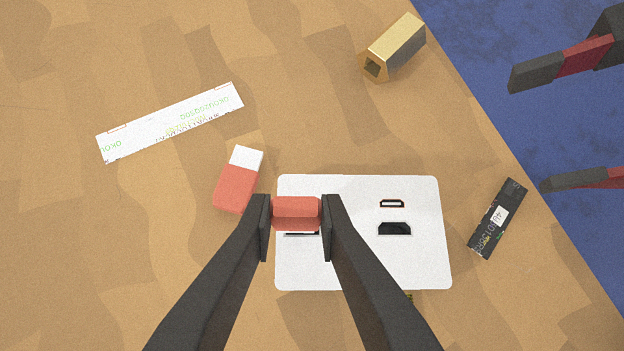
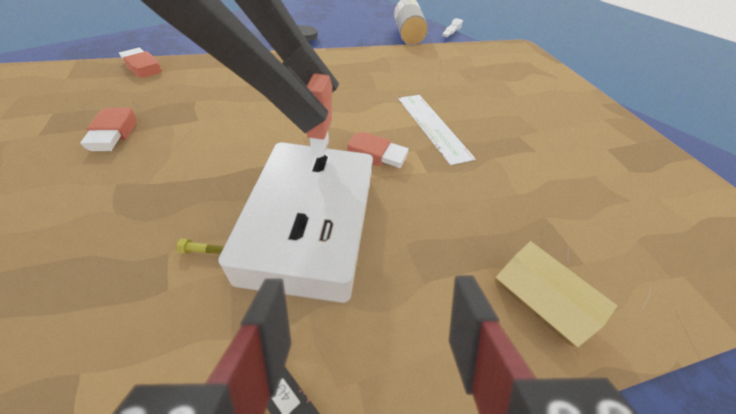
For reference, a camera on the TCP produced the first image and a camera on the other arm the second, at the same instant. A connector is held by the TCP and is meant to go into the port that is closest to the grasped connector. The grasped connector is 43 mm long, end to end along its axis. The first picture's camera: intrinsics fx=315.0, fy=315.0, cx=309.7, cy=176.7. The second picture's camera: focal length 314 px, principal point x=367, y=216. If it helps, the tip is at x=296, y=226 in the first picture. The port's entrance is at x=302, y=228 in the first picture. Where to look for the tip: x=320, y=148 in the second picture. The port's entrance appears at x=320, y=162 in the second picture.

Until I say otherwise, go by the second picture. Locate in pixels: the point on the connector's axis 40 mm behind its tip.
x=318, y=88

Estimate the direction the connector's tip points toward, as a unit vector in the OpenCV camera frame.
[-0.08, 0.65, 0.76]

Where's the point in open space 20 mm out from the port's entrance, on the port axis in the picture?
x=319, y=137

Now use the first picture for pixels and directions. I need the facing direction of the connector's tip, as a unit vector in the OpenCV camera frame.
[-0.03, 0.34, 0.94]

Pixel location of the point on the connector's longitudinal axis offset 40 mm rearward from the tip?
x=295, y=208

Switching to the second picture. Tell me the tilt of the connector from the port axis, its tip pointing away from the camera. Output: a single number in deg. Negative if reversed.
-1

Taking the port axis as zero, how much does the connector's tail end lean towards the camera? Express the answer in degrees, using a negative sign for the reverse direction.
-1

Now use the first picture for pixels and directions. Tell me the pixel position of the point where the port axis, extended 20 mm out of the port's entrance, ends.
x=303, y=221

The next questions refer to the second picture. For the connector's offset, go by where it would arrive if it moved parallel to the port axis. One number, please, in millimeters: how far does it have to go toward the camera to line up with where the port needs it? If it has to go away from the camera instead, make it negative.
+3.4 mm

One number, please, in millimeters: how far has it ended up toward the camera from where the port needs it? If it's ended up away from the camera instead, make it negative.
-3.4 mm

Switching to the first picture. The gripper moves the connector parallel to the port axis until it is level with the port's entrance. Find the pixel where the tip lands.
x=296, y=228

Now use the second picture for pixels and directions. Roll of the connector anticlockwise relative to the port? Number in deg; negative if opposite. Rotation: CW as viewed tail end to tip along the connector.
-1

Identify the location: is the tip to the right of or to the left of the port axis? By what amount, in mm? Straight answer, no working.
right, 0.5 mm

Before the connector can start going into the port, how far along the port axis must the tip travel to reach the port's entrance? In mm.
8.9 mm

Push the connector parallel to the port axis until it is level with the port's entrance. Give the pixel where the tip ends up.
x=321, y=159
